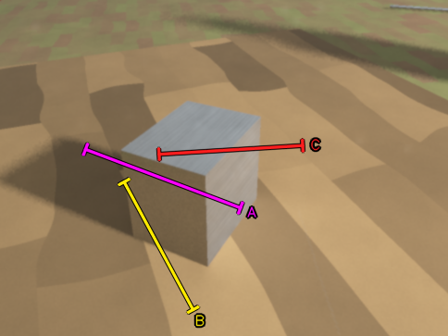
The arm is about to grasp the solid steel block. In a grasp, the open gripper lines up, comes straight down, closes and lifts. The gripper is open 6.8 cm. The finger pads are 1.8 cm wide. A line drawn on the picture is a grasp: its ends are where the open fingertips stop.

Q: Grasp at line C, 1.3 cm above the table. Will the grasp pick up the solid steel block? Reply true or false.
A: false
